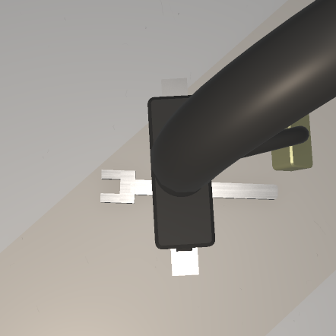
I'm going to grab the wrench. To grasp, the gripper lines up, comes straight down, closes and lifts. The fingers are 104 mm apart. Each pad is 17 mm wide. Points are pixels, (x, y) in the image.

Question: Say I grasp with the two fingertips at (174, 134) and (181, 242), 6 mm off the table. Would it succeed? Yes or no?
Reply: Yes
